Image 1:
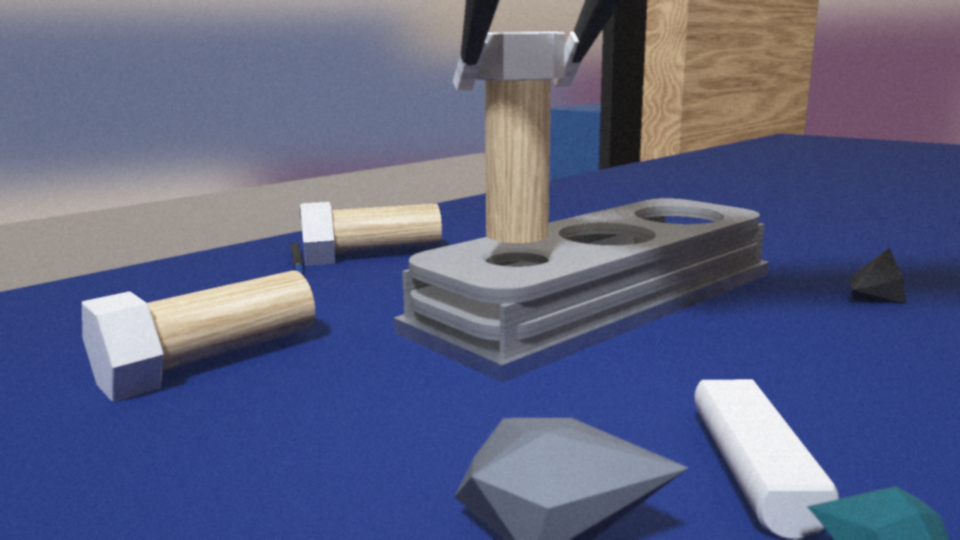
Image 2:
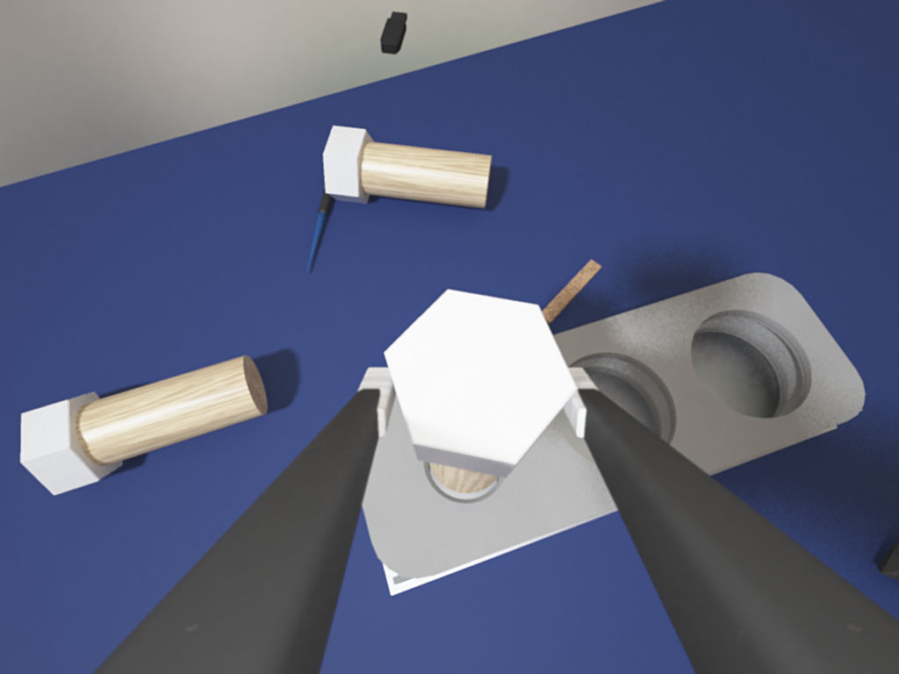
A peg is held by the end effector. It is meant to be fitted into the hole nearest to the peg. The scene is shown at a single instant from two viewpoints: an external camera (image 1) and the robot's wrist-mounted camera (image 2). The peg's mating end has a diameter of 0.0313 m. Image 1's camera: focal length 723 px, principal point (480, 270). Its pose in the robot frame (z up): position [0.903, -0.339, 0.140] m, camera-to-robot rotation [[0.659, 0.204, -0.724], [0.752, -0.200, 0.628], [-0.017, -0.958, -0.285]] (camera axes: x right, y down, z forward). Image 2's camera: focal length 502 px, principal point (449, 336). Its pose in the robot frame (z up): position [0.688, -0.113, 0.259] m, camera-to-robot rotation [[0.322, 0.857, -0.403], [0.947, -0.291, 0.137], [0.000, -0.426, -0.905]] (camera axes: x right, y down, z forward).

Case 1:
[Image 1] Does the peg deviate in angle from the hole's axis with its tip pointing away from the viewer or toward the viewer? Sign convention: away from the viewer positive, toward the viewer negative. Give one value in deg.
+1
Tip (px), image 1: (517, 234)
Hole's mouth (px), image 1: (517, 256)
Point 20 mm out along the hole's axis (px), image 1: (517, 218)
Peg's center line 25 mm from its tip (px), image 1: (517, 185)
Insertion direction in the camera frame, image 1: [0.02, 0.96, 0.29]
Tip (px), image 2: (466, 453)
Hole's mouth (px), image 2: (465, 459)
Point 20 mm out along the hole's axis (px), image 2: (467, 449)
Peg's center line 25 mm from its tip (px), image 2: (468, 439)
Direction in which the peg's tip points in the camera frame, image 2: [0.00, 0.42, 0.91]
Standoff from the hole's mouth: 1.2 cm
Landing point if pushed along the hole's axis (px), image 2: (465, 459)
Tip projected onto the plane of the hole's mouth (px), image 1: (517, 256)
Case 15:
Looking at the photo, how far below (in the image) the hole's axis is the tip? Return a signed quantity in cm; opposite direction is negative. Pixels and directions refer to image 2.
0.0
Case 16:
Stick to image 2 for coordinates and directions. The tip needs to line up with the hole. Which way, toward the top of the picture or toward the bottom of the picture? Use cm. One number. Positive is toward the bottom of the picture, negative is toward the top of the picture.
0.0
